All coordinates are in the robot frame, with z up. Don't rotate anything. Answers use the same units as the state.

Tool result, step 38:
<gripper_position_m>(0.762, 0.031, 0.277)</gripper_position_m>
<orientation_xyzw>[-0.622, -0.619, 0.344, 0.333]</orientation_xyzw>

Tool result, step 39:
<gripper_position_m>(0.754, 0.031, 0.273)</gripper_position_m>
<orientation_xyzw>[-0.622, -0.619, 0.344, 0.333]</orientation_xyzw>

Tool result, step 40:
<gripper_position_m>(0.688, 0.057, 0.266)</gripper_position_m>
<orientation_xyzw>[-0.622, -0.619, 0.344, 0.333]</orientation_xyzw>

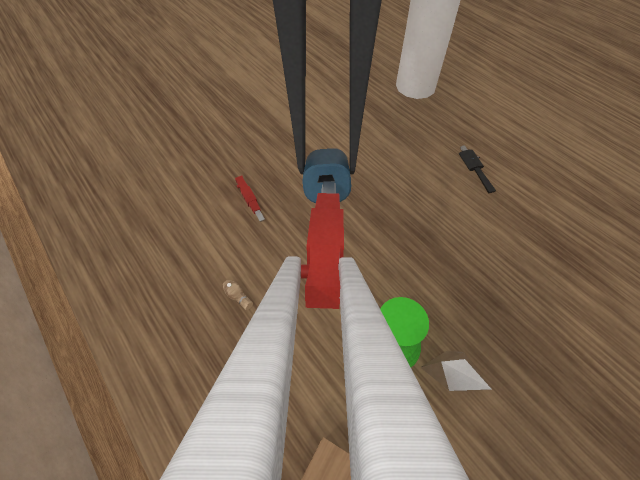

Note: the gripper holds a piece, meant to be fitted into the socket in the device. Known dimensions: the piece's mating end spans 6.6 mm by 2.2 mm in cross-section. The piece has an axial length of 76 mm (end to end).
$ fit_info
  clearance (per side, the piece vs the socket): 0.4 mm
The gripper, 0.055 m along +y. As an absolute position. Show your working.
Now at (0.688, 0.057, 0.266)
Move by (0.000, 0.055, 0.000)
x: 0.688 + 0.000 = 0.688
y: 0.057 + 0.055 = 0.112
z: 0.266 + 0.000 = 0.266
Answer: (0.688, 0.112, 0.266)
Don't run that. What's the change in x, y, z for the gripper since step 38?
(-0.074, 0.026, -0.011)
